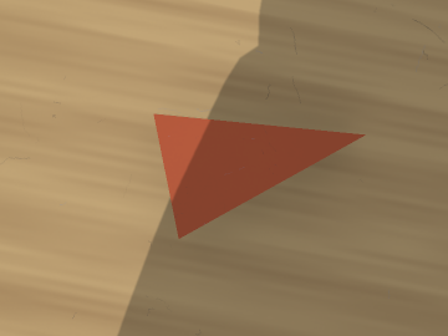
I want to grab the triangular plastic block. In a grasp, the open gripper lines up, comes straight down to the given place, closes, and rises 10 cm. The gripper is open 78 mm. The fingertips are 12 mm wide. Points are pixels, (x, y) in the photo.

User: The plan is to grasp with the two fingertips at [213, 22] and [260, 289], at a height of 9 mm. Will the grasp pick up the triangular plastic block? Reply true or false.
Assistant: true
